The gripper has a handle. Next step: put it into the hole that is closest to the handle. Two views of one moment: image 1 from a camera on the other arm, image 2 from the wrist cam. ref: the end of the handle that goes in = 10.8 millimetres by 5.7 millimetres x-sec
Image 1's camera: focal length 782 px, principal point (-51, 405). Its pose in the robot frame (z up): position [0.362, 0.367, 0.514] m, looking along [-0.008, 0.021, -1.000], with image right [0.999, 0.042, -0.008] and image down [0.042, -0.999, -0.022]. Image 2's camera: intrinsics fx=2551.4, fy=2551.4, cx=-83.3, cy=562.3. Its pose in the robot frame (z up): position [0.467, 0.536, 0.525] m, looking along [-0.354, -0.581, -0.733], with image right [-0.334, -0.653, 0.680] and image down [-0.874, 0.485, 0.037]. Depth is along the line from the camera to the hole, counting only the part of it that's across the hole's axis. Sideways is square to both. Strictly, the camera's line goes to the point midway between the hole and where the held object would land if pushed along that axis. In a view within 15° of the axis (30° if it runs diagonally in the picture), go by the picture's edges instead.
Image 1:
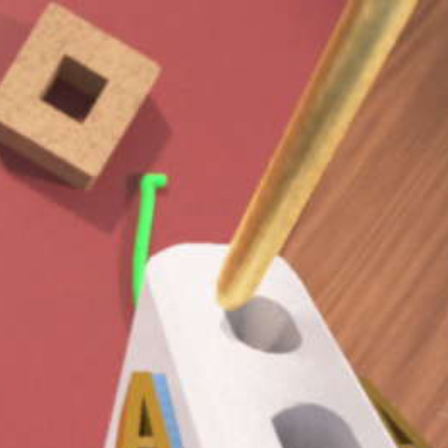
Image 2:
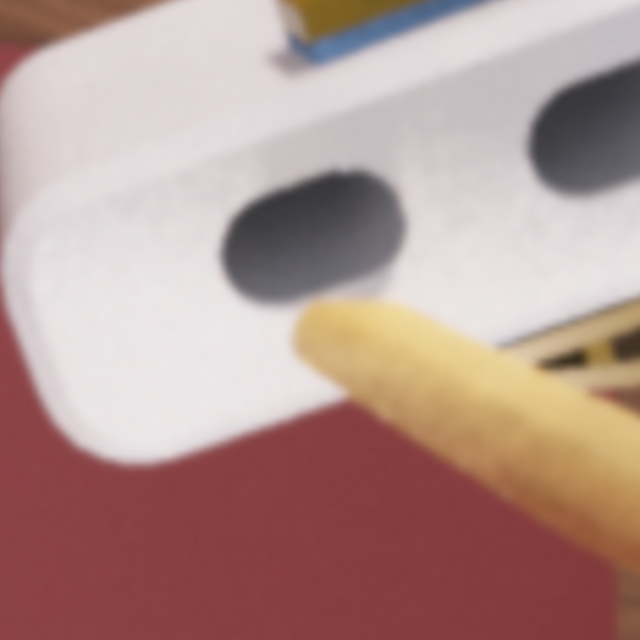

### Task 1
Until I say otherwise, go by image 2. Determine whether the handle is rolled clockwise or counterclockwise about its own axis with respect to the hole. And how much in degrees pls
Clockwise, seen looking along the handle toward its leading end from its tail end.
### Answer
clockwise, 23°
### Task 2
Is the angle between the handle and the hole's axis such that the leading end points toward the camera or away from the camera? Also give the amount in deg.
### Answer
away, 2°
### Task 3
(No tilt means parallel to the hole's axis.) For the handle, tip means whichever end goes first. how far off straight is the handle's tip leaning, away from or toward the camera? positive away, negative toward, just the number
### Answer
+2°
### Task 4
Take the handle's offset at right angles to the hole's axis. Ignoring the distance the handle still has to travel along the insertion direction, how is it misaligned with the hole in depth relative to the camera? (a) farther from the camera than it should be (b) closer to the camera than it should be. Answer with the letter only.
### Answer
a
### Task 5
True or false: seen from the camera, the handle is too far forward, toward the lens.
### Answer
False
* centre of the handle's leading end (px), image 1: (228, 295)
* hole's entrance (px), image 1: (261, 322)
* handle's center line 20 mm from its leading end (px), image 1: (287, 183)
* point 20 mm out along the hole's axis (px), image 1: (305, 201)
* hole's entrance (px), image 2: (313, 241)
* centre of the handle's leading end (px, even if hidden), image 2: (341, 327)
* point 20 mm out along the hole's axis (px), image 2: (350, 313)
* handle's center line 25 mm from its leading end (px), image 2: (448, 387)
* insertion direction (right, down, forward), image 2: [0.01, -0.38, 0.93]
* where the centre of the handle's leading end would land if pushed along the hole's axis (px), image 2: (333, 311)
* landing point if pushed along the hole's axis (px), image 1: (220, 320)
